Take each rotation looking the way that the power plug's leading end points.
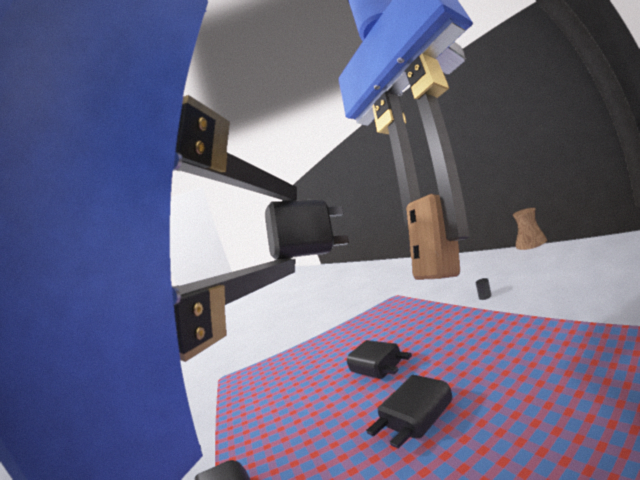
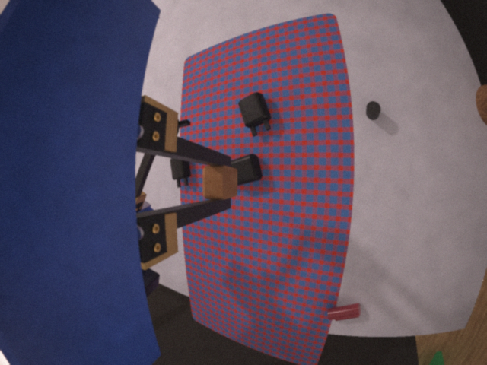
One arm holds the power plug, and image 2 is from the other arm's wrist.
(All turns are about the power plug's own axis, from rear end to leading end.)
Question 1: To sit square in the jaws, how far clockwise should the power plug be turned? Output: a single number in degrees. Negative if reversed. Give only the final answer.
+15
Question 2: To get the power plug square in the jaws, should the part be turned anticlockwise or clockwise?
Clockwise
